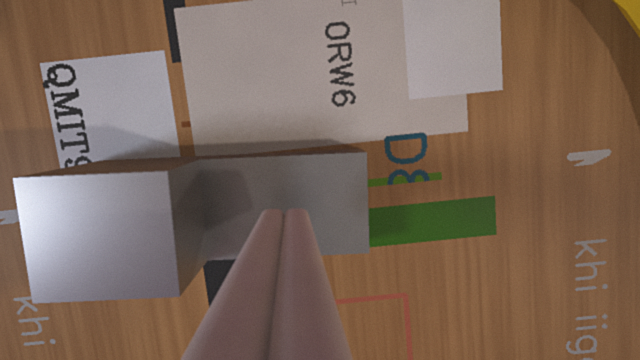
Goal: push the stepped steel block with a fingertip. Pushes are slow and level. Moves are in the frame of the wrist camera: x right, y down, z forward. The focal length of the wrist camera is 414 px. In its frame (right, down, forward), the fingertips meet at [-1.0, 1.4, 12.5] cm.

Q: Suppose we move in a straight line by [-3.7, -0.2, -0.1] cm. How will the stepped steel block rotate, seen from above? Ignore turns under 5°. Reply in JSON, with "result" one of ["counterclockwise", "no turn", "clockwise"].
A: {"result": "no turn"}

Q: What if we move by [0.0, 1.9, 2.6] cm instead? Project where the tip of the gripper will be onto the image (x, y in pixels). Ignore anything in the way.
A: [291, 271]

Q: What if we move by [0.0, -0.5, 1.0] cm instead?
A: [288, 206]
